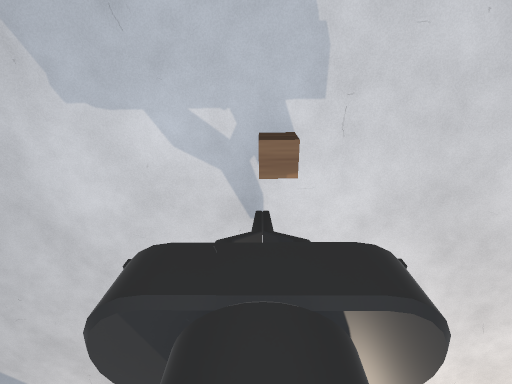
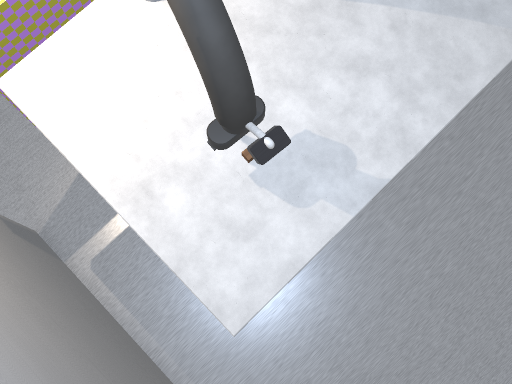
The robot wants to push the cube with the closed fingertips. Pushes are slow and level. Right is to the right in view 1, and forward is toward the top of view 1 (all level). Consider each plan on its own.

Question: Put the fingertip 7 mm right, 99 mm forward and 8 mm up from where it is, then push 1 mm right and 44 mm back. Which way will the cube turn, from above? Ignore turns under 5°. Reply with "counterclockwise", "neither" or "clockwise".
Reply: neither

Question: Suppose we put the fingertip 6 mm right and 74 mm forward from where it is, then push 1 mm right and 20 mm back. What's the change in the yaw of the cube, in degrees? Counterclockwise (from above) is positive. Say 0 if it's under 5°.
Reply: 0

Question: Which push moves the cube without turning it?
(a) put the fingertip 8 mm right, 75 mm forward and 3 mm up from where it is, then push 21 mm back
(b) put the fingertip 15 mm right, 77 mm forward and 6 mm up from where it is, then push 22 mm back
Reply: (a)

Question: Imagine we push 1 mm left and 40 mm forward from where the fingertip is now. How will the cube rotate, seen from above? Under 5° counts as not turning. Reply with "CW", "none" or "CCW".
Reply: CW

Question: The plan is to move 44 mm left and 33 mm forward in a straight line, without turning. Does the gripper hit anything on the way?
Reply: No.

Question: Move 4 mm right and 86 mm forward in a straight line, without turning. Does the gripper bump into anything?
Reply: Yes.

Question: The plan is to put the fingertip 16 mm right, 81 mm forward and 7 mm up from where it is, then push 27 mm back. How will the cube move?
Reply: It slides, and turns clockwise by about 30° (seen from above).

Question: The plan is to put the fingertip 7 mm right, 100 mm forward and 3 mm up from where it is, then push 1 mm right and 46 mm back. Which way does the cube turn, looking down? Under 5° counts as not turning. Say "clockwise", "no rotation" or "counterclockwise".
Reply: no rotation

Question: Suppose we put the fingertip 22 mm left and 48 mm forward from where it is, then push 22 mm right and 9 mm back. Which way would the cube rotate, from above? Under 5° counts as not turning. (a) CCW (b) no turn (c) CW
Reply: a

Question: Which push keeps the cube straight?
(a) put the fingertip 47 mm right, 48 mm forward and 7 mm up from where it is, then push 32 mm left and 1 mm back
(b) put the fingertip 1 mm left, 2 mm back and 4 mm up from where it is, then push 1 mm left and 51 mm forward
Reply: (a)
